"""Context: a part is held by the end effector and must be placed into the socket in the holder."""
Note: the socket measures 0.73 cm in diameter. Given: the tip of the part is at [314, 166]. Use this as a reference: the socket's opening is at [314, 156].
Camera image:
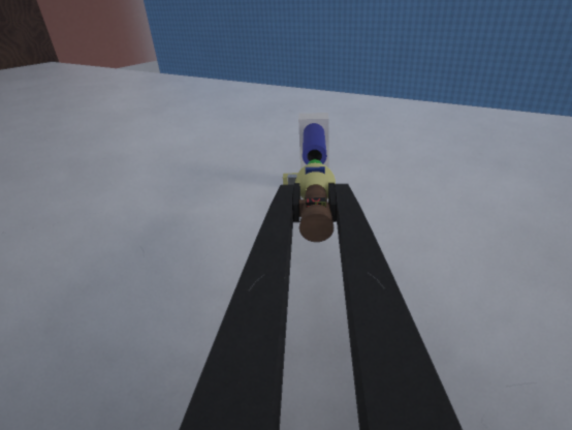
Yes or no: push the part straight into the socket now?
Yes. It's lined up and straight, so slide it straight in.

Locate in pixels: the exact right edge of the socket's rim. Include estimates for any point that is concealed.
[322, 156]

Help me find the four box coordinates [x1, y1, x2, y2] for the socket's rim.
[307, 149, 322, 163]

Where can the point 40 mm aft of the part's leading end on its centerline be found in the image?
[316, 217]

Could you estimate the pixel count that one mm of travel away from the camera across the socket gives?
1.9

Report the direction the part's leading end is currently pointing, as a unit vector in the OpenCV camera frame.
[0.00, -0.48, 0.87]

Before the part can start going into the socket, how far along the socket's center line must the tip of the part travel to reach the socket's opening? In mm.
11.1 mm

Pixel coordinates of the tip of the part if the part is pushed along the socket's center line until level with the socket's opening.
[314, 156]

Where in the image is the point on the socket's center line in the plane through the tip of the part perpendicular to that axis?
[314, 166]

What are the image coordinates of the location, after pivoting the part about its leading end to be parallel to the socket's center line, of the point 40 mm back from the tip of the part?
[316, 217]
